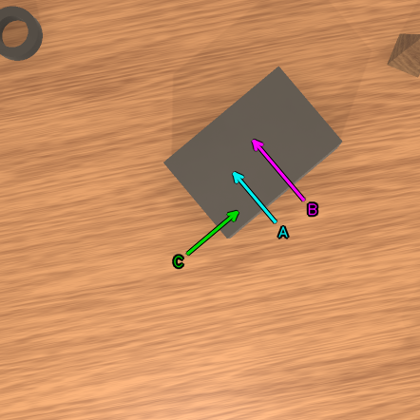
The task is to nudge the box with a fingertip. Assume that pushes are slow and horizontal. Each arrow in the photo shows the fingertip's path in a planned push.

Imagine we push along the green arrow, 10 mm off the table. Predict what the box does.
It slides, and turns counterclockwise by about 15° (seen from above).
